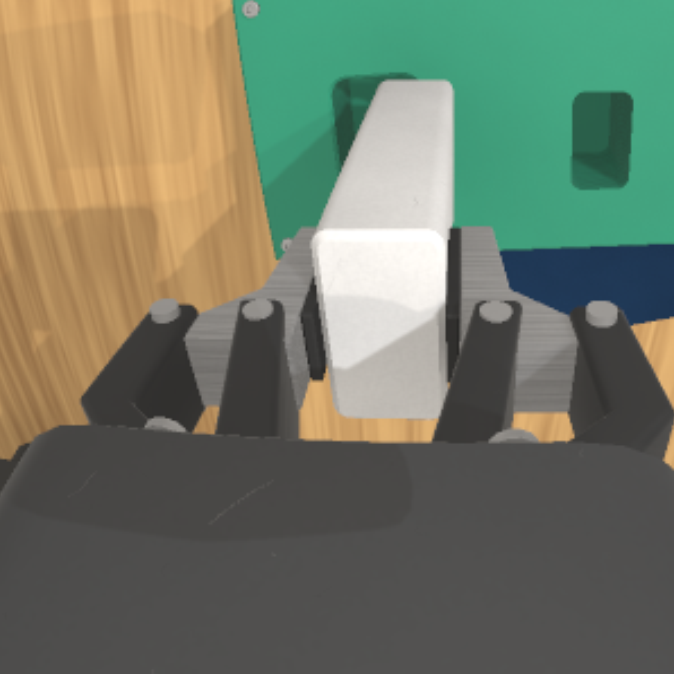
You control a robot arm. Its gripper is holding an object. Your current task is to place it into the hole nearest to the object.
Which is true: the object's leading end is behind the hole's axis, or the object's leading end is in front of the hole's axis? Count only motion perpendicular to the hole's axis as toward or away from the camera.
In front
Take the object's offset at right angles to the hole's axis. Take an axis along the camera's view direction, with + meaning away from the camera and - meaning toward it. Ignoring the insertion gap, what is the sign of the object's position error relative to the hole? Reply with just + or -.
-
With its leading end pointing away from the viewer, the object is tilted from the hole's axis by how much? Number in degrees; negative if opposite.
0
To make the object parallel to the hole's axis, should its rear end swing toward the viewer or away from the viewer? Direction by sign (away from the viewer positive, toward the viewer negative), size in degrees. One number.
0
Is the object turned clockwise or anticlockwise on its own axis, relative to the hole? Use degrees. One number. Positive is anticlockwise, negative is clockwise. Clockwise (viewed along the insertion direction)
-3
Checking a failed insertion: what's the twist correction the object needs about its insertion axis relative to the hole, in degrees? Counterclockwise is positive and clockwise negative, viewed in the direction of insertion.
3°
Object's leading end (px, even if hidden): [416, 144]
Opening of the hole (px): [380, 150]
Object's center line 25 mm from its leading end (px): [410, 181]
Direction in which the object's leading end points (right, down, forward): [0.00, -0.49, 0.87]
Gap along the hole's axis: 0 mm
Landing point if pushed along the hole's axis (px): [417, 144]
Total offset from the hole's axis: 10 mm
